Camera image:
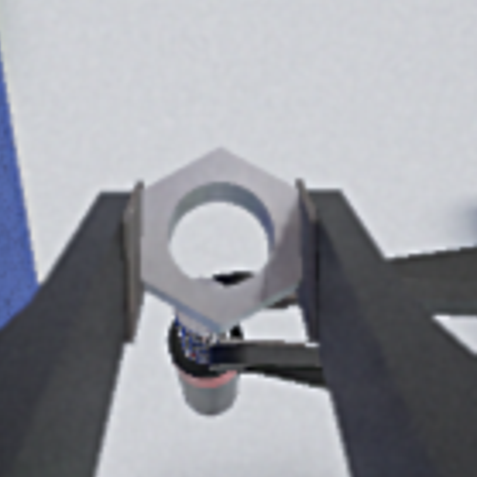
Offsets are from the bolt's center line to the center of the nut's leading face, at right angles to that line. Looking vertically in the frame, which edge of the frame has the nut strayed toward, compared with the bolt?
The bottom edge

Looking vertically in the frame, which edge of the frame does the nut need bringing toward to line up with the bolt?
The top edge

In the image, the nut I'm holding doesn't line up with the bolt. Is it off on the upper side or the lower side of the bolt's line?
lower

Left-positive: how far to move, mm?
3.6 mm

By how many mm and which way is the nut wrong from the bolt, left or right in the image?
3.6 mm right

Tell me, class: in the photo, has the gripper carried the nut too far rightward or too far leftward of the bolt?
It has carried it too far rightward.
